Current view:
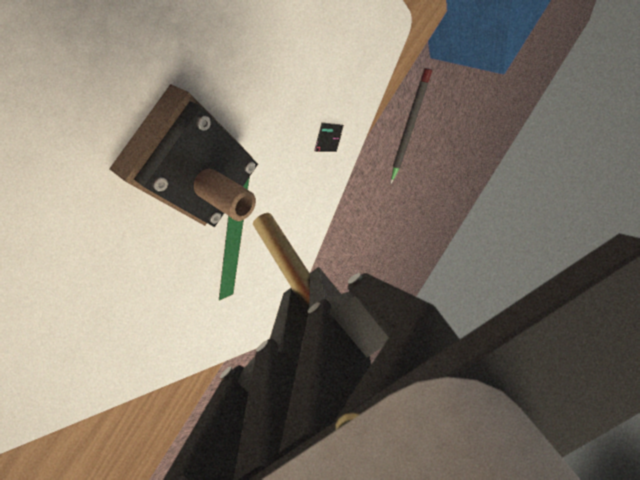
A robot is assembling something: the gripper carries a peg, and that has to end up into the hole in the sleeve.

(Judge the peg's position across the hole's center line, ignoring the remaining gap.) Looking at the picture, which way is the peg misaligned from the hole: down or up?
Down

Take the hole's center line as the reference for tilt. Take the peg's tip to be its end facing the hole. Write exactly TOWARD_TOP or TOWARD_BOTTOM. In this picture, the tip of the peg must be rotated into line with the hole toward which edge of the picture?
TOWARD_BOTTOM

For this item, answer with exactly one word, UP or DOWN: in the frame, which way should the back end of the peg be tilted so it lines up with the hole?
UP
